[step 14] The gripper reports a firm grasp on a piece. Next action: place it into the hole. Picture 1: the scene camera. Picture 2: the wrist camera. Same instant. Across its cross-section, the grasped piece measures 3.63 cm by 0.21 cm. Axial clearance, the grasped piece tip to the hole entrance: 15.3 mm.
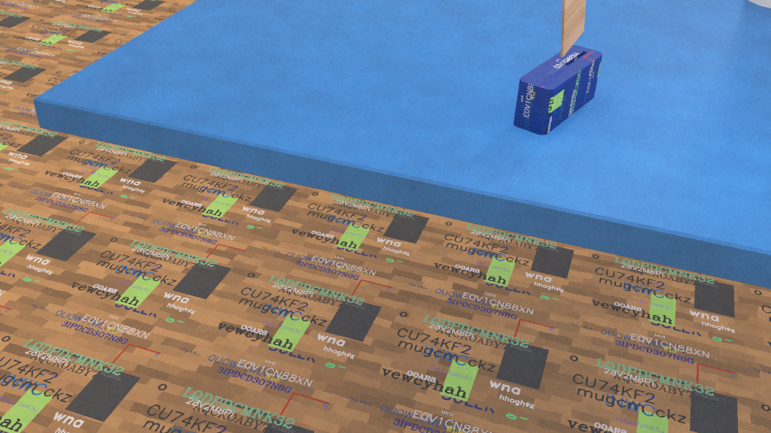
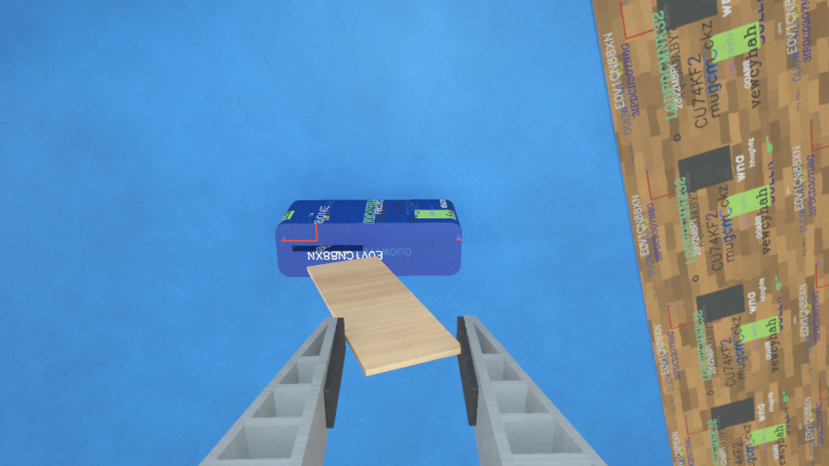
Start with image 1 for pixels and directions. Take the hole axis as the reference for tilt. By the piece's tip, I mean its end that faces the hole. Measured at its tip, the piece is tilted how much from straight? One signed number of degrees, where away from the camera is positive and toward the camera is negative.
+20°
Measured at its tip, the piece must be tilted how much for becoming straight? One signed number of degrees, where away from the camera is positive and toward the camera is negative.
-20°
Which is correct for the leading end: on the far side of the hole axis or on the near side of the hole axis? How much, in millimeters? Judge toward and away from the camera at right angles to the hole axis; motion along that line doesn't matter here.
Near side, 8.2 mm
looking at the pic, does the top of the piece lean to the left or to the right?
left
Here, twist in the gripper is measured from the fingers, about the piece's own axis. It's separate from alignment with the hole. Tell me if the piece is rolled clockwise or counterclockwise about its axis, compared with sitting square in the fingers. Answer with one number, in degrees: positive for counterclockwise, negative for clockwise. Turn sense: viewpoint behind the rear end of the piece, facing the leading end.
0
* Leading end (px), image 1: [572, 43]
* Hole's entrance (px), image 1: [576, 58]
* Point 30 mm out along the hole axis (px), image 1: [582, 24]
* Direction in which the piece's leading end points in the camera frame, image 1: [0.15, 0.59, 0.79]
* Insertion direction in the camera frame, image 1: [-0.03, 0.82, 0.57]
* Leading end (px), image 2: [342, 263]
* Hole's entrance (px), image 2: [327, 248]
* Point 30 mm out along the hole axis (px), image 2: [319, 272]
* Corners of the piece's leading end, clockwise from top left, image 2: [306, 266], [376, 255], [376, 259], [307, 270]
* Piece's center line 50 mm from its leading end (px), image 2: [373, 304]
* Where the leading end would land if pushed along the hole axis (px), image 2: [345, 251]
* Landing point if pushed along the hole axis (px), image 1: [569, 61]
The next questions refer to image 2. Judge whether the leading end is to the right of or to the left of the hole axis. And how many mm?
Right, 9.6 mm
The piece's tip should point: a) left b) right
b
